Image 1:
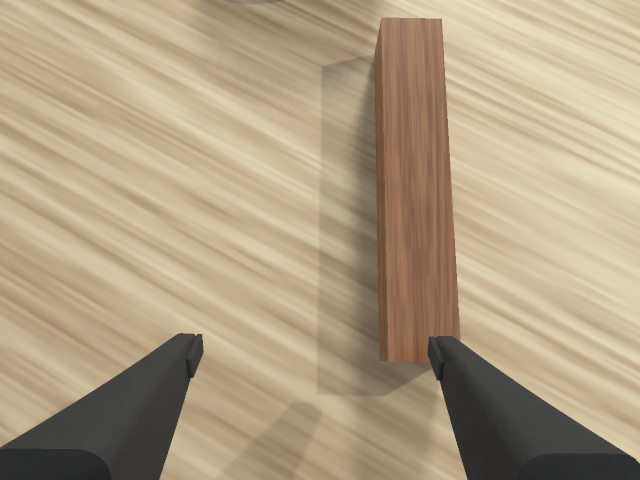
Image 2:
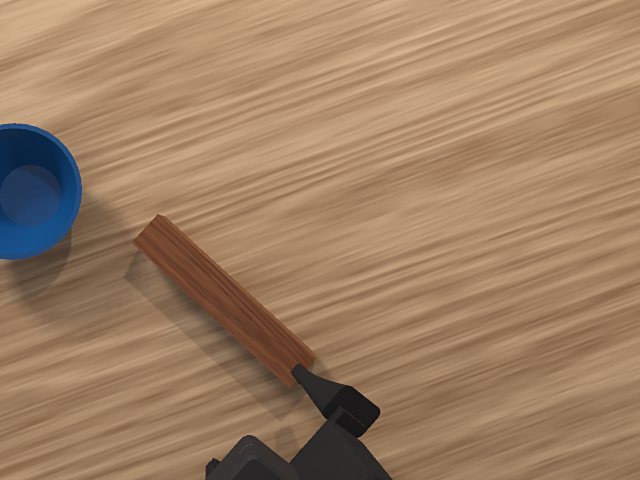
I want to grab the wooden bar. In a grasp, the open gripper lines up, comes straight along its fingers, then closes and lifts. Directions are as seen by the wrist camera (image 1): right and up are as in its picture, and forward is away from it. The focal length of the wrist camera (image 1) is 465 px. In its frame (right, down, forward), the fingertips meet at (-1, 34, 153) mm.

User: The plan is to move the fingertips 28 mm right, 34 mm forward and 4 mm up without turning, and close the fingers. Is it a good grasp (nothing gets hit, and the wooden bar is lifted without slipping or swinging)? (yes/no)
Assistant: yes

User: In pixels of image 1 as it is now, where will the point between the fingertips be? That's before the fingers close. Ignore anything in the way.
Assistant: (386, 314)
